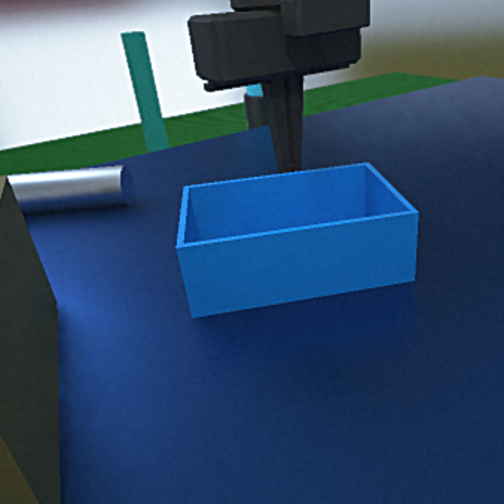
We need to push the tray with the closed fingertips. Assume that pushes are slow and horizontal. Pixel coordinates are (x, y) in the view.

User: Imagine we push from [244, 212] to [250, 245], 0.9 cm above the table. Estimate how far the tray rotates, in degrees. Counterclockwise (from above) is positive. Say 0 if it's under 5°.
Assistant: 20
